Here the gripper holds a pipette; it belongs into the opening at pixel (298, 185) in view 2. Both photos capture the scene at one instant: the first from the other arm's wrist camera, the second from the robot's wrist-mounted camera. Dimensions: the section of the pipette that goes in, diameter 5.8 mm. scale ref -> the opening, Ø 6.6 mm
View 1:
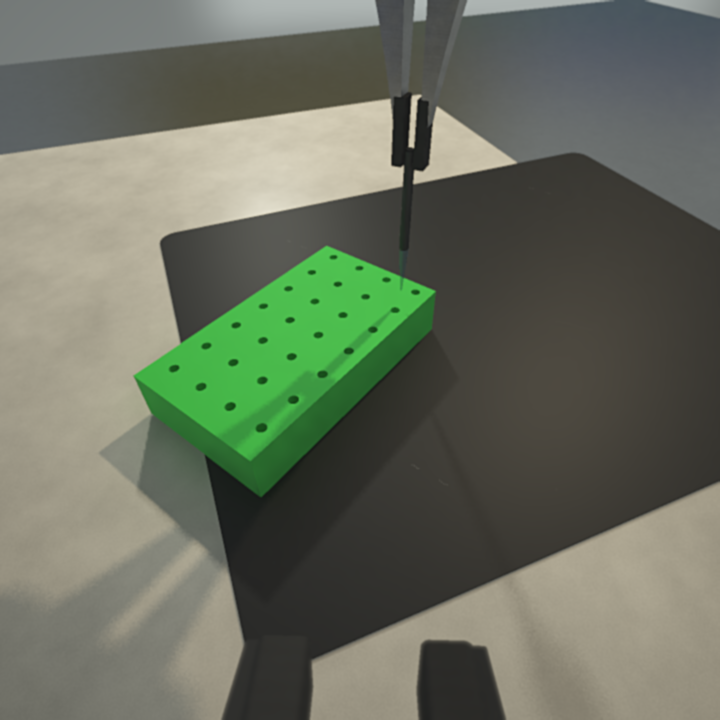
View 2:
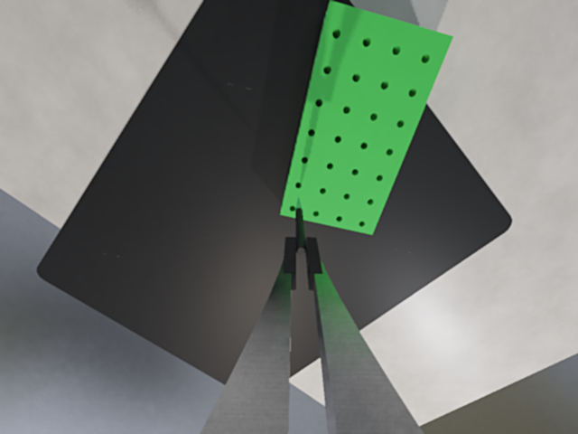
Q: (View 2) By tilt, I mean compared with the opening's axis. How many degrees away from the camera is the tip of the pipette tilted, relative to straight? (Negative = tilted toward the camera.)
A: -2°

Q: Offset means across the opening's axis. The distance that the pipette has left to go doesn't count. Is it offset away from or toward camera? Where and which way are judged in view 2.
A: Away
